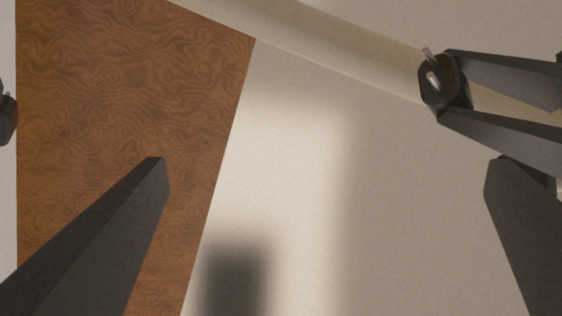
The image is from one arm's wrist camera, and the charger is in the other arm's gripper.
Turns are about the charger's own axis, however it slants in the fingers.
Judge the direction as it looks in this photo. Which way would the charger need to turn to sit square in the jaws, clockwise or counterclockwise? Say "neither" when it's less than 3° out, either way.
clockwise
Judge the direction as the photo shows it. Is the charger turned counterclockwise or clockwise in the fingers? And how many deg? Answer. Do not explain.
counterclockwise, 7°
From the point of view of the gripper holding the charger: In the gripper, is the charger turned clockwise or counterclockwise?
clockwise
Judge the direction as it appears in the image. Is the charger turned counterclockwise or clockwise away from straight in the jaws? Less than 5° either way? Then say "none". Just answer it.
counterclockwise
